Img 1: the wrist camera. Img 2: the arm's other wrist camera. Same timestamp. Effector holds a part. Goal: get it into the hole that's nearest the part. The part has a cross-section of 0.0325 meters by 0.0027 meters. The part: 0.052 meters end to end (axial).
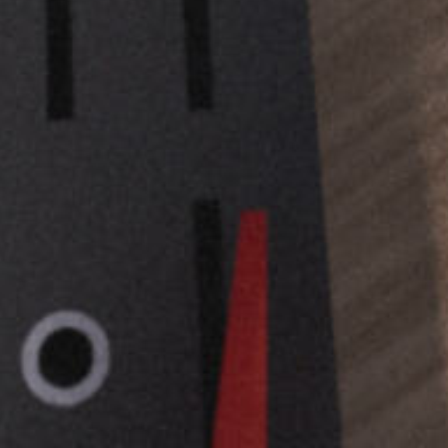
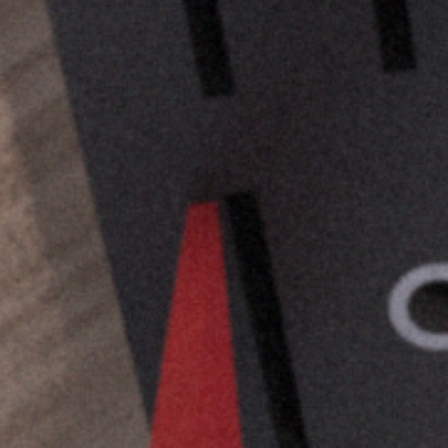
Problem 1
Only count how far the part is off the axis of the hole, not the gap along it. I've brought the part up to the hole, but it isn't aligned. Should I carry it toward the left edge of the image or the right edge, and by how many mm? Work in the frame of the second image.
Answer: The right edge, 4.7 mm
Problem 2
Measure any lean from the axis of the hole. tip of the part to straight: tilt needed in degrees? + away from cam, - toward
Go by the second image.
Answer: -17°
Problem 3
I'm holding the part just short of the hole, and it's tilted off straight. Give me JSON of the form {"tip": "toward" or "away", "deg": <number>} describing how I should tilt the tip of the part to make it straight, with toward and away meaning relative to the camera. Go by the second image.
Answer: {"tip": "toward", "deg": 17}
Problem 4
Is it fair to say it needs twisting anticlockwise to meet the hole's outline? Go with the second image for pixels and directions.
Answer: Yes
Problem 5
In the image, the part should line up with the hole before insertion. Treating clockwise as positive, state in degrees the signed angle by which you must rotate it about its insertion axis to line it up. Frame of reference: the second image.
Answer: -4°
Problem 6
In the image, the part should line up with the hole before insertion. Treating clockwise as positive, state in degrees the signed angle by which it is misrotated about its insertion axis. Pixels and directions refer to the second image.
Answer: +4°
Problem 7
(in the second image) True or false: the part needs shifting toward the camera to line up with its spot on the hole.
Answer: True
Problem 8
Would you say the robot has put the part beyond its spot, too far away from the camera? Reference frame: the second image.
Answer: Yes
